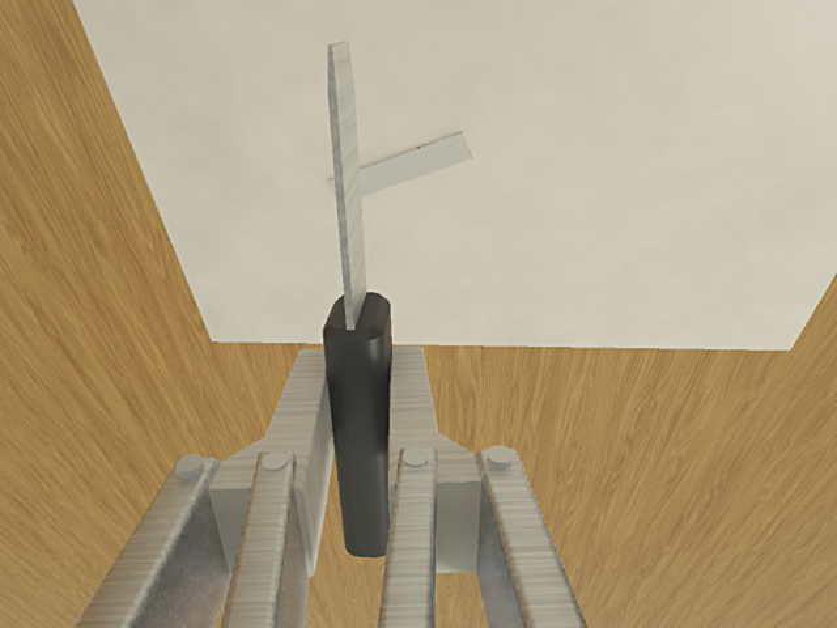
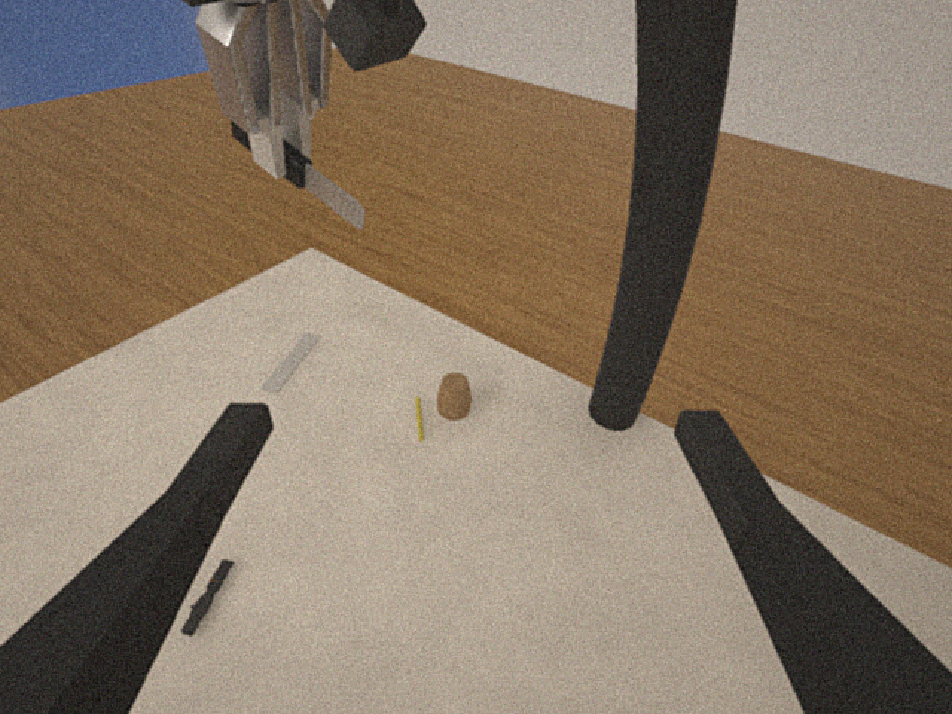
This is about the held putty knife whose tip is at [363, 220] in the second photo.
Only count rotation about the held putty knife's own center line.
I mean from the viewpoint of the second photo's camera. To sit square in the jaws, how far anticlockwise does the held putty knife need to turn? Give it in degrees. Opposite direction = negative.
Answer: 5

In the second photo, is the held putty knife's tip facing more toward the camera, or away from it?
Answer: toward
